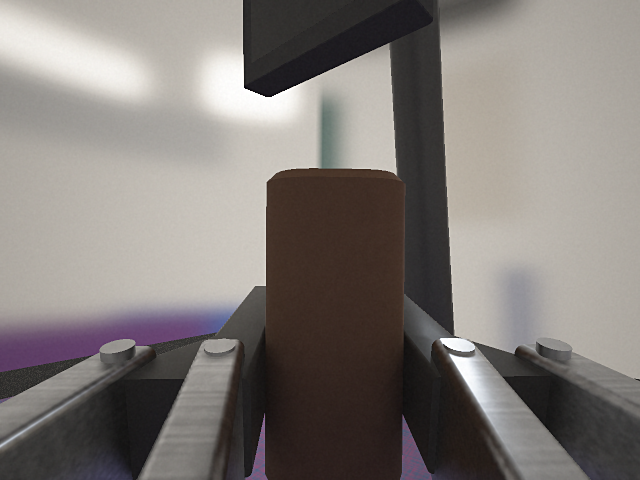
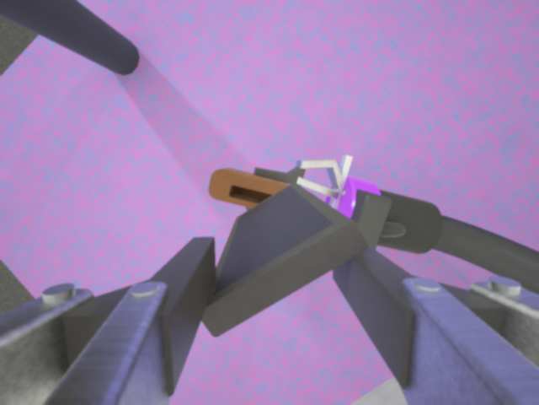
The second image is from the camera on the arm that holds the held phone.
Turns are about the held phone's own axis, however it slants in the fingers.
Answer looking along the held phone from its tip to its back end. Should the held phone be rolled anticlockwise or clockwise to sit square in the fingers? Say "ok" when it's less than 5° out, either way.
Anticlockwise

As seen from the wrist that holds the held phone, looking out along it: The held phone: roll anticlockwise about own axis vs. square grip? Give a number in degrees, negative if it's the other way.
+31

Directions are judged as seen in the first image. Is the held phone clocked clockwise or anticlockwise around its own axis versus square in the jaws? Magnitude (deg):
Clockwise, 31°
